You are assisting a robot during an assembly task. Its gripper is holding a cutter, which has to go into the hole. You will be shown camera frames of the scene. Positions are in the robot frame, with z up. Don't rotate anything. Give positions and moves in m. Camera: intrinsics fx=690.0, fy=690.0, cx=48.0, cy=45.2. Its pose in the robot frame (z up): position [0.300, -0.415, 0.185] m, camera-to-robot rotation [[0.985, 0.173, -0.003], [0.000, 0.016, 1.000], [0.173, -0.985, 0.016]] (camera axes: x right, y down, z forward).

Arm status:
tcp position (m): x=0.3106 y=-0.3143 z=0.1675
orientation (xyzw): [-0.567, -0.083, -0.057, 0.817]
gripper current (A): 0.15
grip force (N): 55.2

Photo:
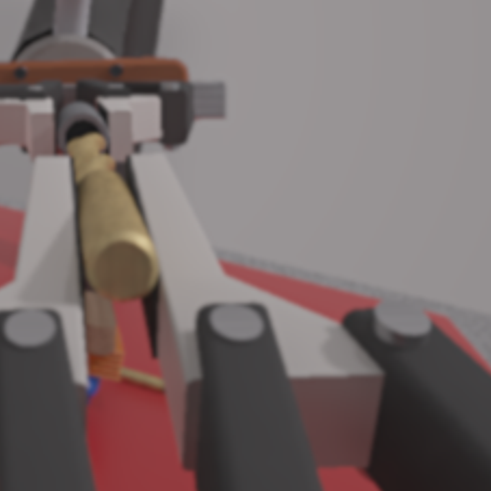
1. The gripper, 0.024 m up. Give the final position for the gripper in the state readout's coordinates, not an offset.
x=0.3106 y=-0.3143 z=0.1915
